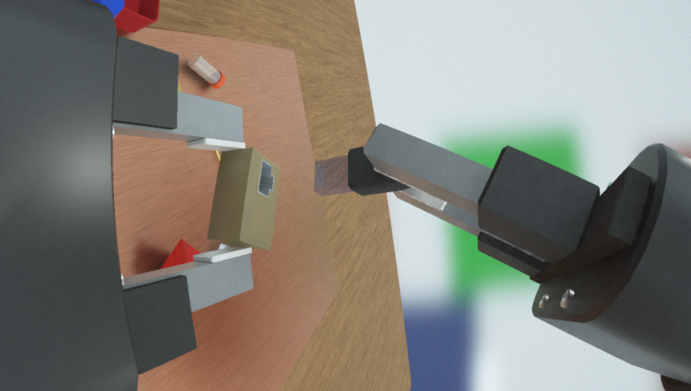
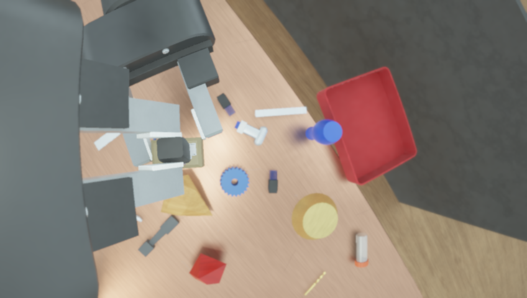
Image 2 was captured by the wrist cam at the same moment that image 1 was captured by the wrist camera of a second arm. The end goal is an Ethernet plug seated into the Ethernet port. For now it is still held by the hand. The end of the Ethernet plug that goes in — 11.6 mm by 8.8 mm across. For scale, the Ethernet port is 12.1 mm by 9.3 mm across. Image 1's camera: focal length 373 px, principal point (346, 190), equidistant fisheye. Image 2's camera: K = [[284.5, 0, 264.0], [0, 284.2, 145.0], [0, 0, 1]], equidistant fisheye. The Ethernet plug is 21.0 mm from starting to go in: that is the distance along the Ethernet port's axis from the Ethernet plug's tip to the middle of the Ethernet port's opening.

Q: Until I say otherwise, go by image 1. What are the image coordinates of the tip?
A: (318, 178)

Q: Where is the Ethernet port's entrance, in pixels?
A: (265, 178)

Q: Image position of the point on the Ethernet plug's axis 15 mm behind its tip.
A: (355, 172)

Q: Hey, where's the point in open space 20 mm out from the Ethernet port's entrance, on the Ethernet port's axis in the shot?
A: (312, 175)

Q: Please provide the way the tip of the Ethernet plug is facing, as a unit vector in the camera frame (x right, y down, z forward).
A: [-0.89, 0.13, 0.45]

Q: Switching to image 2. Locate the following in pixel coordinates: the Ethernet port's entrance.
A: (186, 149)

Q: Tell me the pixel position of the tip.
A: (181, 156)

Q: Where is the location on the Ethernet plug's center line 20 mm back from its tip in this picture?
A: (175, 152)

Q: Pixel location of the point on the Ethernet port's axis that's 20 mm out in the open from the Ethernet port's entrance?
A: (180, 150)

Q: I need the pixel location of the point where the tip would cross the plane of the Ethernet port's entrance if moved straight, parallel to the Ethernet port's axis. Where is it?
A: (186, 155)

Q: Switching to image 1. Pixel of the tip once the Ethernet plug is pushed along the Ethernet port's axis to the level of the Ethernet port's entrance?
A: (270, 181)

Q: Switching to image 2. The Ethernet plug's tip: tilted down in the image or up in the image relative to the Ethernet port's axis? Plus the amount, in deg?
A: 9° down

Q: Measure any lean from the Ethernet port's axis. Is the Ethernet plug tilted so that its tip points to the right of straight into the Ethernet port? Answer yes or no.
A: no

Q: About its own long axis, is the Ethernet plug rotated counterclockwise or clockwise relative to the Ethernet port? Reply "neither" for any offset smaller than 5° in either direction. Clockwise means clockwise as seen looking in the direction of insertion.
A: neither

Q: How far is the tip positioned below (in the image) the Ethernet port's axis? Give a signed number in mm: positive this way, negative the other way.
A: 3.9

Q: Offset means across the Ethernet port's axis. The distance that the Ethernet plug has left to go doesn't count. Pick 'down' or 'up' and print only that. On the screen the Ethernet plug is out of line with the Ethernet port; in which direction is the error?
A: down

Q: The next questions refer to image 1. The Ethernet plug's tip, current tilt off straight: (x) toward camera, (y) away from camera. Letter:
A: y

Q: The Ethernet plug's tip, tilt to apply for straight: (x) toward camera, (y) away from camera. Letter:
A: x
